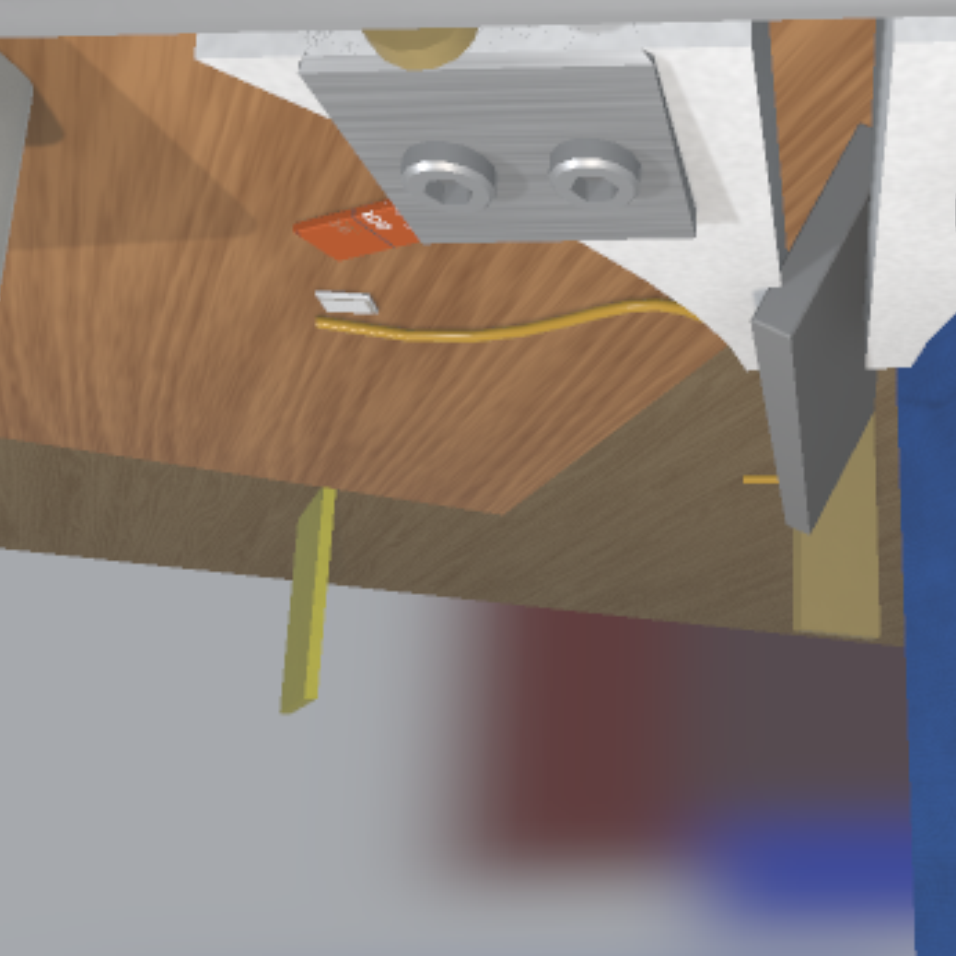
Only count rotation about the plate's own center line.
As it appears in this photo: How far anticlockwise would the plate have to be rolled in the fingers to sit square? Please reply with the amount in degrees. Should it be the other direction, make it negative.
27.5
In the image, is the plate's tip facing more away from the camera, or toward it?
away
